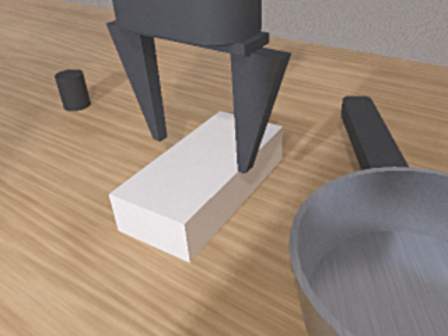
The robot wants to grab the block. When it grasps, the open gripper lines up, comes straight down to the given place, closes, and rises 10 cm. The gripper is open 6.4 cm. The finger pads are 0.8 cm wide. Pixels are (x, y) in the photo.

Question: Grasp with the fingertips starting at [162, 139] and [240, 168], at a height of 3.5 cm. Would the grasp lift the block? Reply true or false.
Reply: false
